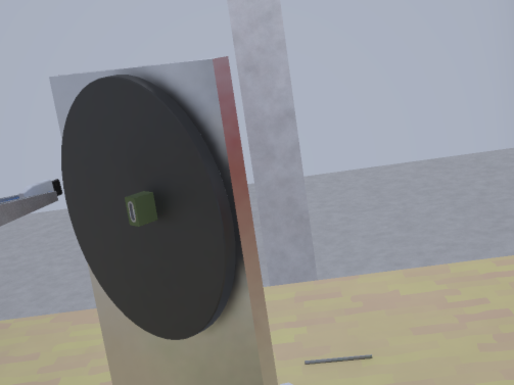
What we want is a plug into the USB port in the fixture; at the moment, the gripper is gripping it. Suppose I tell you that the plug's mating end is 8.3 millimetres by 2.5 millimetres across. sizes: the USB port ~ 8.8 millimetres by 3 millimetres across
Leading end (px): (59,186)
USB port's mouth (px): (132,211)
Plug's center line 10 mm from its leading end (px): (45,191)
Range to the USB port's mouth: 33.0 cm
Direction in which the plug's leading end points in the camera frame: [0.42, -0.23, 0.88]
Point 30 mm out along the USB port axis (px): (77,230)
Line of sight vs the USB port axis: 59°
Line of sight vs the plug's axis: 44°
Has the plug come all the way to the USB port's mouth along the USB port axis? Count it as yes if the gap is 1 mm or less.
No
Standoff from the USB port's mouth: 16.1 mm
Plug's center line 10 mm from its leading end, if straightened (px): (41,191)
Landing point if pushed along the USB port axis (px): (87,178)
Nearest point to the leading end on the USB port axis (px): (103,221)
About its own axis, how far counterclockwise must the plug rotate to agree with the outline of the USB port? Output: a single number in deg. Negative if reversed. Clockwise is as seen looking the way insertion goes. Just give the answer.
-4
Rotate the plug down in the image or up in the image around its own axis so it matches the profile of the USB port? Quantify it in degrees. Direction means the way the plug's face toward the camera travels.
Down, 4°
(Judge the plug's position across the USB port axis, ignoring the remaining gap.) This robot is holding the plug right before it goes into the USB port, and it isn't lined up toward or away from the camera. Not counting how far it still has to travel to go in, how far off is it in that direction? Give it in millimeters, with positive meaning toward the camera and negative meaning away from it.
-31.5 mm
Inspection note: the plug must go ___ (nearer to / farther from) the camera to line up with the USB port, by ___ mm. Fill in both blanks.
Nearer to, 31.5 mm
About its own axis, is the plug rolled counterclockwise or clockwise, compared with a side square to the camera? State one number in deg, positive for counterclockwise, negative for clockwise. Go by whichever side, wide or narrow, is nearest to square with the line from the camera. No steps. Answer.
-11
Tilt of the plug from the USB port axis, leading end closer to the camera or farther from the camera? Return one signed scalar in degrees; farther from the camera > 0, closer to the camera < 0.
20
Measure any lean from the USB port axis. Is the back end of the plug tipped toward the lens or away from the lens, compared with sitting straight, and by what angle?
Toward the lens, 20°
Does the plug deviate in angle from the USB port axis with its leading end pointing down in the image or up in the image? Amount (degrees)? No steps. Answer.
Up, 4°
